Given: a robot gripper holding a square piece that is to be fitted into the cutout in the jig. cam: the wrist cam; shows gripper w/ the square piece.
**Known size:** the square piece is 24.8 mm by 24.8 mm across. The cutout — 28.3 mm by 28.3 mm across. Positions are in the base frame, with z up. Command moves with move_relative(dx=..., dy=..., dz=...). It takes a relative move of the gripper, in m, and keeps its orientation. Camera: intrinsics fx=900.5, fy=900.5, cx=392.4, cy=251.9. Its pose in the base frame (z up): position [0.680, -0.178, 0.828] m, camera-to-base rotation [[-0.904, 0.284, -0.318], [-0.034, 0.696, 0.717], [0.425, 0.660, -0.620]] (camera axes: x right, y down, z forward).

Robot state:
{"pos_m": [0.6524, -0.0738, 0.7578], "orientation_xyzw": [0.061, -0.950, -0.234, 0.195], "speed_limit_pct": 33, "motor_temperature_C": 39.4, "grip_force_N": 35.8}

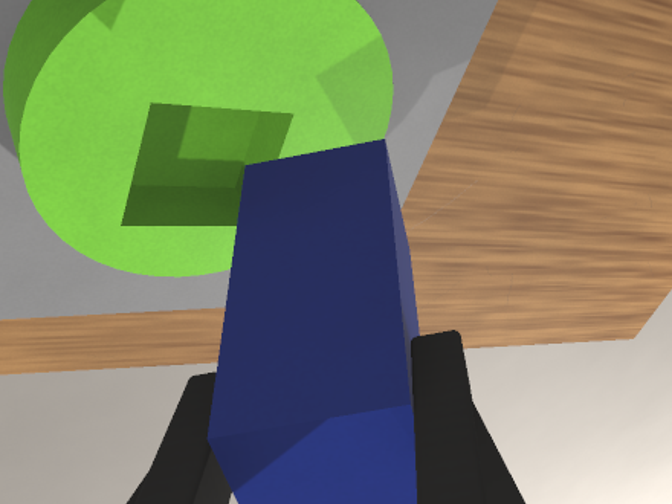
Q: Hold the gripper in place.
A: move_relative(dx=0.0000, dy=0.0000, dz=0.0000)

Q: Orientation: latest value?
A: [0.061, -0.950, -0.234, 0.195]

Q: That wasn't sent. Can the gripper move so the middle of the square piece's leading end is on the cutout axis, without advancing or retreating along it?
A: move_relative(dx=0.0164, dy=0.0031, dz=0.0000)
